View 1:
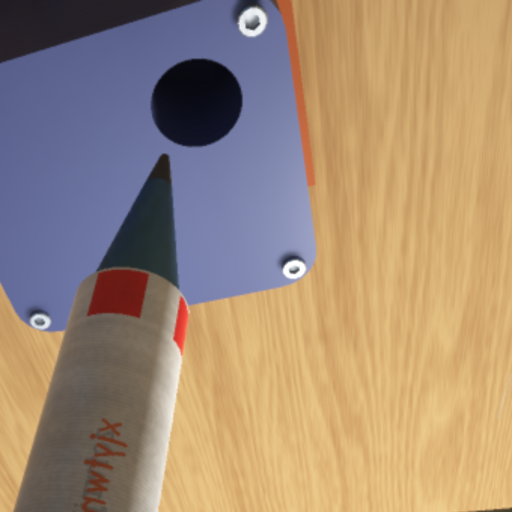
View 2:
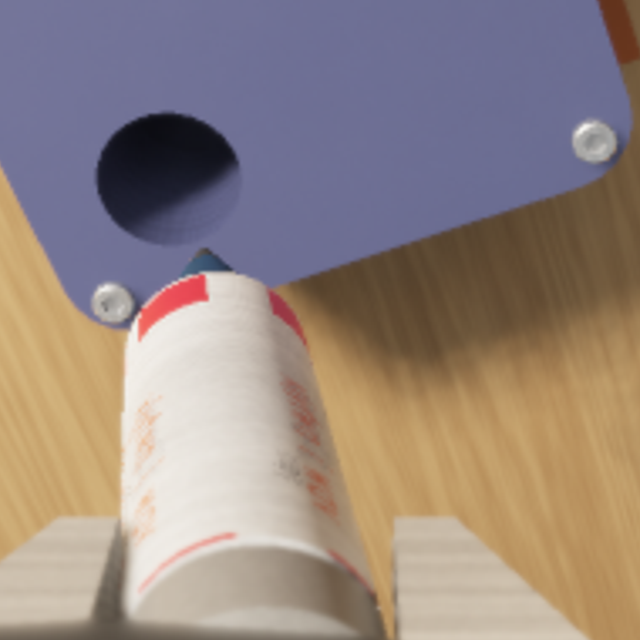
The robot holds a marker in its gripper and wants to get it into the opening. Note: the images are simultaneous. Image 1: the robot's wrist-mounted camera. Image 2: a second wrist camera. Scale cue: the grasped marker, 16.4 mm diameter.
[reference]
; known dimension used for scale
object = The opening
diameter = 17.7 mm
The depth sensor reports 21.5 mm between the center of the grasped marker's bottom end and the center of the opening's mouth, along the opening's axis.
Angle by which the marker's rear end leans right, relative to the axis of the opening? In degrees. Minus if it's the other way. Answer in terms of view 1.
-8
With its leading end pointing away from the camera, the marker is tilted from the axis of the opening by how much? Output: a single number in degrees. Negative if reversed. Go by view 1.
-9
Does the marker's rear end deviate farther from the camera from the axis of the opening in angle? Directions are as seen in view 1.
Yes
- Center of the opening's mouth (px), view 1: (196, 104)
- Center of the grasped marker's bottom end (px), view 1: (164, 157)
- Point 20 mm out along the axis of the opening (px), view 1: (199, 154)
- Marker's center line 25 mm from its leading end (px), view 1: (141, 260)
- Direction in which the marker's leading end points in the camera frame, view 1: [0.18, -0.79, 0.58]
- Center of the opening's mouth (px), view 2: (168, 180)
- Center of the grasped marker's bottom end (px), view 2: (204, 255)
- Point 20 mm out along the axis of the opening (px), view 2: (151, 251)
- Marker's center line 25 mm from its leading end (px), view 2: (212, 326)
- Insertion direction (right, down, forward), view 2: [0.00, -0.56, 0.83]
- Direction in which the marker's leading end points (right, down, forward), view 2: [-0.11, -0.41, 0.91]
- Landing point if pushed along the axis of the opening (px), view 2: (218, 177)
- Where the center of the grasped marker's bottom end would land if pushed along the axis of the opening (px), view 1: (165, 103)
